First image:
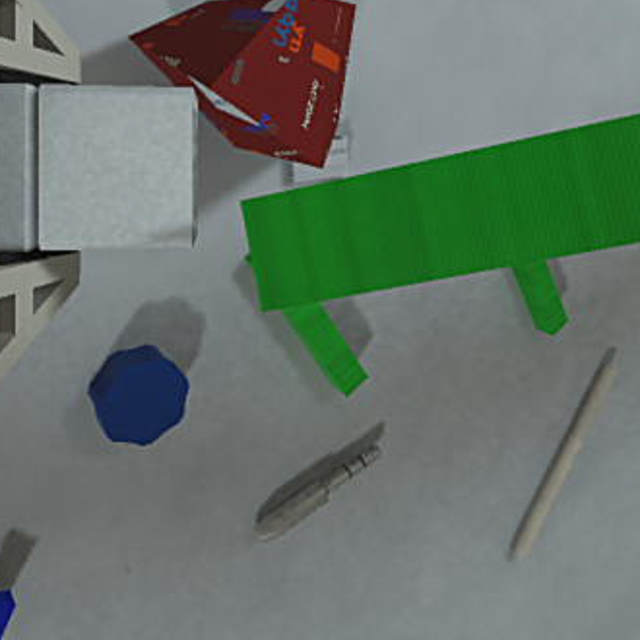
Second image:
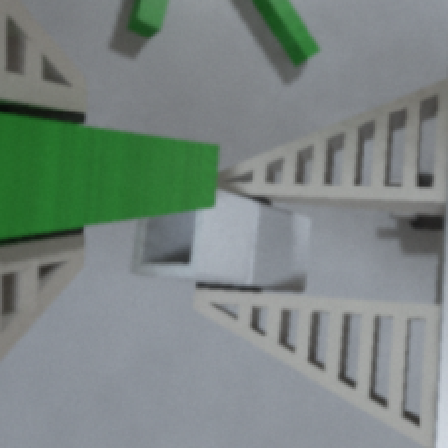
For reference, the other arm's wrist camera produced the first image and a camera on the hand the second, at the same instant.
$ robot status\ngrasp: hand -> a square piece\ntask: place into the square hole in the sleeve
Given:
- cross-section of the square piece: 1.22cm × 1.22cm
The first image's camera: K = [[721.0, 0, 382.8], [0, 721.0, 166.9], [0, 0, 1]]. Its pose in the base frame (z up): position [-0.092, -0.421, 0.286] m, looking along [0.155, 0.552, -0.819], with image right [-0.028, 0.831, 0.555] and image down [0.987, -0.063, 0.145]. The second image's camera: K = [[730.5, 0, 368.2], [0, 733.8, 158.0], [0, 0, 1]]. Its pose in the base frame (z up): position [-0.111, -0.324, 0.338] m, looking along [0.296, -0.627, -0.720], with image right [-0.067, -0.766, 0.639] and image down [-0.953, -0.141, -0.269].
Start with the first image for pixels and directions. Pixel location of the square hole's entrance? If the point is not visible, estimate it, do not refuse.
[195, 167]

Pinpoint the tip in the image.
[270, 250]

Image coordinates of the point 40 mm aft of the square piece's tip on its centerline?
[624, 179]

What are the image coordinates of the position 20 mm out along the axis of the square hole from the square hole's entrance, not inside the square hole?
[347, 167]

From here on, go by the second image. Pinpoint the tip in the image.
[187, 174]

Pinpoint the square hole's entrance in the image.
[167, 230]

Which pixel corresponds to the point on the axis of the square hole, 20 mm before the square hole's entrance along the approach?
[91, 214]

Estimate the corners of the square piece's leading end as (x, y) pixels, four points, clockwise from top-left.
[159, 141], [219, 145], [215, 208], [154, 203]

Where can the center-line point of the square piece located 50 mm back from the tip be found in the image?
[51, 173]

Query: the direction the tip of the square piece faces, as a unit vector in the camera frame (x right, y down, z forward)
[0.10, 0.02, 0.99]

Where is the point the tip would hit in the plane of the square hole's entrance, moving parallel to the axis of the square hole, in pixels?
[217, 183]

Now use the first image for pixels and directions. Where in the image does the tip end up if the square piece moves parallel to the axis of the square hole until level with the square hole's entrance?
[191, 252]

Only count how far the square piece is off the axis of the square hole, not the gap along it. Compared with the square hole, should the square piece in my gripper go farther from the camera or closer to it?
It should go farther from the camera.

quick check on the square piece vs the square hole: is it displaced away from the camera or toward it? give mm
toward the camera, 11.4 mm

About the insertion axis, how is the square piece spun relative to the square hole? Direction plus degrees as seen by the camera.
CW 3°

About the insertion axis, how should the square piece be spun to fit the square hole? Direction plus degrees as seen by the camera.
CCW 3°

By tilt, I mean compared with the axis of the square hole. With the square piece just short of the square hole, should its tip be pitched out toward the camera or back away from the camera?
Out toward the camera

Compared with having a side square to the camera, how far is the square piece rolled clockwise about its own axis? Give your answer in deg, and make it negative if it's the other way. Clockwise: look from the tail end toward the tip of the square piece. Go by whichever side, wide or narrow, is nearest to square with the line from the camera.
-2

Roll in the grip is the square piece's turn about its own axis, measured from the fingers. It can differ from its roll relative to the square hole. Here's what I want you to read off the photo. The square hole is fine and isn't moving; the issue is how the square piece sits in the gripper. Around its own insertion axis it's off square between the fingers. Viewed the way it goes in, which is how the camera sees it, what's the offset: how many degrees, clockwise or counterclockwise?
3 degrees clockwise

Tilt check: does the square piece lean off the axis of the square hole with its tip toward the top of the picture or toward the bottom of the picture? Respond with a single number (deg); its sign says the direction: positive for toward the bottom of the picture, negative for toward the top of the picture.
11

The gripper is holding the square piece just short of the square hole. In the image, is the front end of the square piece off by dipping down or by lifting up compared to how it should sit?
down

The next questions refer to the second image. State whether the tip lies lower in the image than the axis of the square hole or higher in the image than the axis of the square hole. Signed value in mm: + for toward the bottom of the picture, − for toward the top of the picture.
-11.9

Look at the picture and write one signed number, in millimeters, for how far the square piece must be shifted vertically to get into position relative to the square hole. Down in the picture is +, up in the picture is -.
+11.9 mm
